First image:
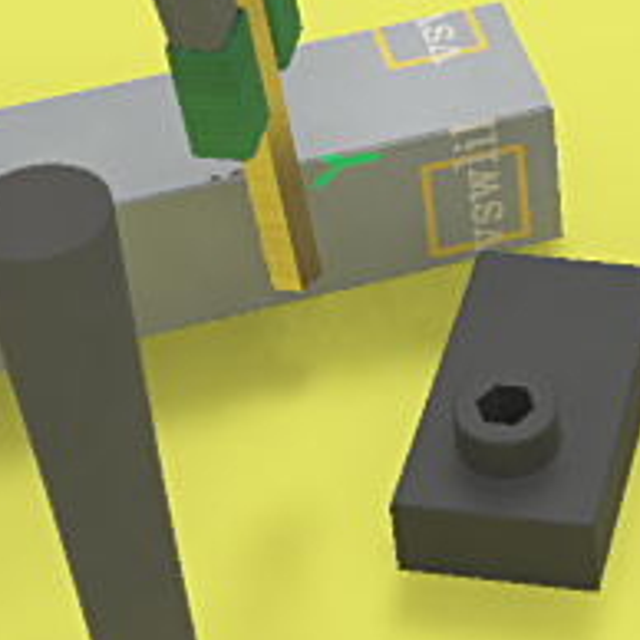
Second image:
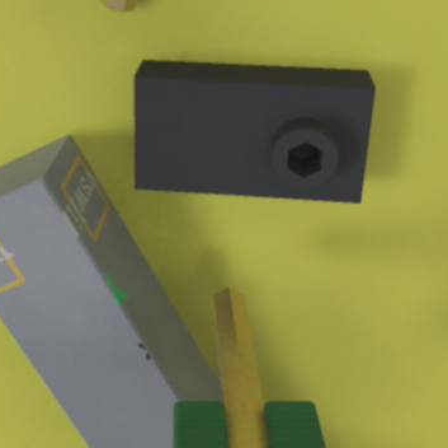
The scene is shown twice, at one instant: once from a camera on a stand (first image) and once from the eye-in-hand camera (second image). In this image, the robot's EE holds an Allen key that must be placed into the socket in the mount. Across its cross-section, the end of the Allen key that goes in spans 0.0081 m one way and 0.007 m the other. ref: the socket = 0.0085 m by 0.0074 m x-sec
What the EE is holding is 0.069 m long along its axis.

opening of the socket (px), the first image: (505, 404)
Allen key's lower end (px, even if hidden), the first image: (294, 273)
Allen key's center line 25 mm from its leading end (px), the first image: (265, 148)
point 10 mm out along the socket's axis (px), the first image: (500, 351)
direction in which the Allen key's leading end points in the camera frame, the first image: [0.03, 0.67, 0.74]
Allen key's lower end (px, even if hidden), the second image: (228, 300)
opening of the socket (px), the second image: (305, 160)
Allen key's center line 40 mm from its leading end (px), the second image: (245, 433)
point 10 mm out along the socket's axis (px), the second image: (307, 180)
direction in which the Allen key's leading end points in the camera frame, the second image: [0.00, -0.39, 0.92]
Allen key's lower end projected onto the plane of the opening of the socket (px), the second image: (230, 284)
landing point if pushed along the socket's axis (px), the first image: (300, 308)
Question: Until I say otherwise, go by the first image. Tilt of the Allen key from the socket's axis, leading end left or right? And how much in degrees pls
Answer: right, 2°
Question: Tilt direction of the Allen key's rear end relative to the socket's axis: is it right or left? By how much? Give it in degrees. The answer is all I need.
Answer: left, 2°
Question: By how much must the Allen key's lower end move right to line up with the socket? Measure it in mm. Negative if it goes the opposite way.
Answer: 26.0
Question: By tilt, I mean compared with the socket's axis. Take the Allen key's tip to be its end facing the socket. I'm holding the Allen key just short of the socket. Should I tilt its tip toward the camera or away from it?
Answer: Toward the camera.
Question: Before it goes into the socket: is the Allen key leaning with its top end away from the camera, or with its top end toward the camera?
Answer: toward
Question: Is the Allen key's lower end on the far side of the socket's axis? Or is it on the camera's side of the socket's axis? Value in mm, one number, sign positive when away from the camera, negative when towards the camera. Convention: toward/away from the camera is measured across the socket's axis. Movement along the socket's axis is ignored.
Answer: 25.0
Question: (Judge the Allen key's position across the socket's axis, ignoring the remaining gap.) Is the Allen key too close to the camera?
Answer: No.
